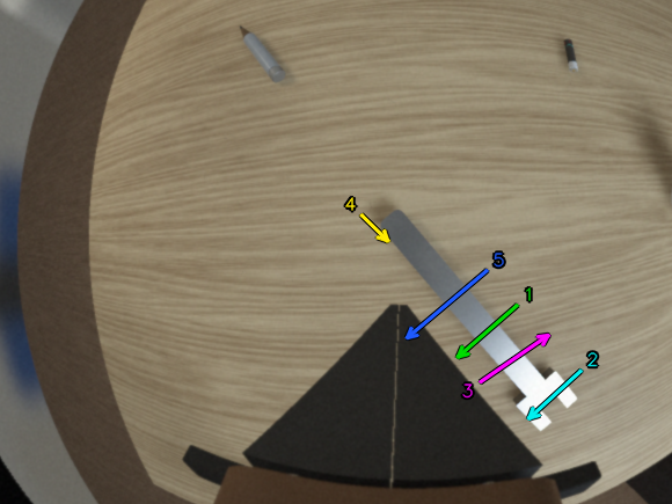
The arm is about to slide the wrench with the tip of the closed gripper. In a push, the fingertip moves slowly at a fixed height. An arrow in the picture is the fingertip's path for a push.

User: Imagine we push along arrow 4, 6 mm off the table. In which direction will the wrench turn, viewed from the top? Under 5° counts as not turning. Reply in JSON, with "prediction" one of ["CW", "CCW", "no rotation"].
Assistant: {"prediction": "no rotation"}
